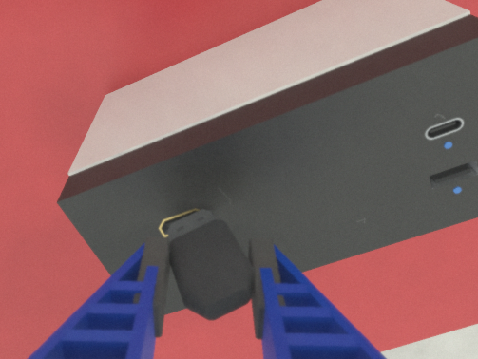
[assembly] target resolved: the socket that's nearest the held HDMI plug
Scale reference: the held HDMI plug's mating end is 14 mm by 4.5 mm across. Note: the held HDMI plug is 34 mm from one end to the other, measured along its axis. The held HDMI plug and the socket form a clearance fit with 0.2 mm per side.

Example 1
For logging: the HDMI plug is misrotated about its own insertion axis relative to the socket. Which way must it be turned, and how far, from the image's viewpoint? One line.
counterclockwise 5 degrees
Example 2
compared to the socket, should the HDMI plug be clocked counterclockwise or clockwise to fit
counterclockwise
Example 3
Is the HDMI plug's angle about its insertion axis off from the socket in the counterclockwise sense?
No.
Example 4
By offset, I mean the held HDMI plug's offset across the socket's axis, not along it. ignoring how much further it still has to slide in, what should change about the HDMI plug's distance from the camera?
make it farther
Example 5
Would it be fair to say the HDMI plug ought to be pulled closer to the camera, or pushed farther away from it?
pushed
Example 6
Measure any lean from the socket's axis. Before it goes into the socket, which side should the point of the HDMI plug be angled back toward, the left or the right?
It should be angled back toward the right.
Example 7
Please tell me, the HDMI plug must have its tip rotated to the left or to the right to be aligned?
To the right.
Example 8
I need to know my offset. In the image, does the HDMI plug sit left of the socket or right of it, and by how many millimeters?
Right of it, 1.7 mm
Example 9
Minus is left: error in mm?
1.7 mm
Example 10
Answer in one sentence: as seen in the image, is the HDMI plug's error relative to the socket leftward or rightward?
Its error is rightward.
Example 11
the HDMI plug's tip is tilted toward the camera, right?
no
